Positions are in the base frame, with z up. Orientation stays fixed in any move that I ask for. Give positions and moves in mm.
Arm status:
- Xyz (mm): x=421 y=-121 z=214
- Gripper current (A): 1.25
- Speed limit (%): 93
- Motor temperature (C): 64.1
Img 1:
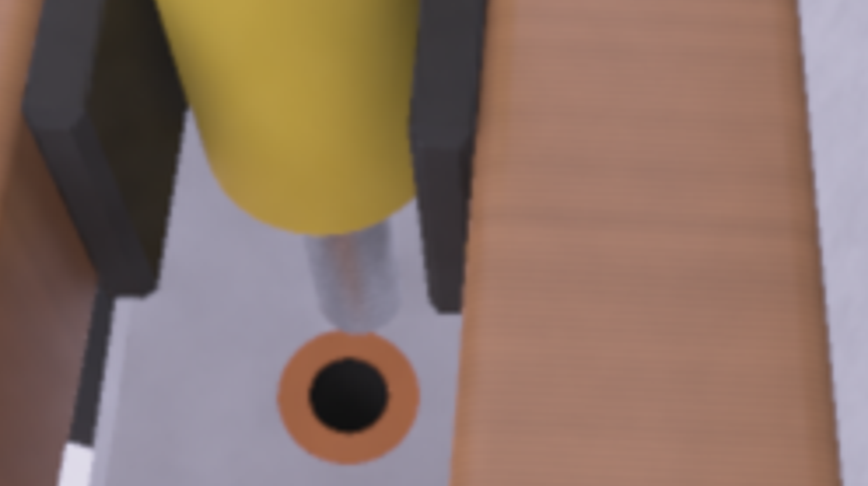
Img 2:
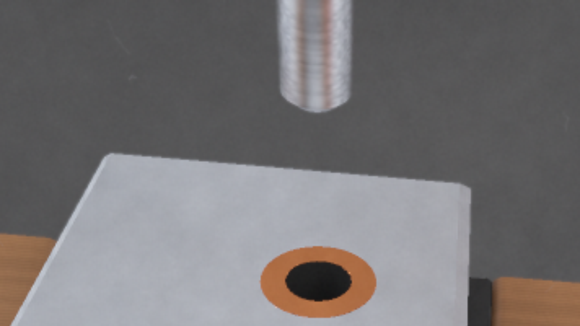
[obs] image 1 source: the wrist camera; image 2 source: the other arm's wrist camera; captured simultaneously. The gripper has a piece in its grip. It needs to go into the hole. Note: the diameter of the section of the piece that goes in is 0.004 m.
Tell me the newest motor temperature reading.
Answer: 64.1 C
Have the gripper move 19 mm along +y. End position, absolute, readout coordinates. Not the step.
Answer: x=421 y=-102 z=214
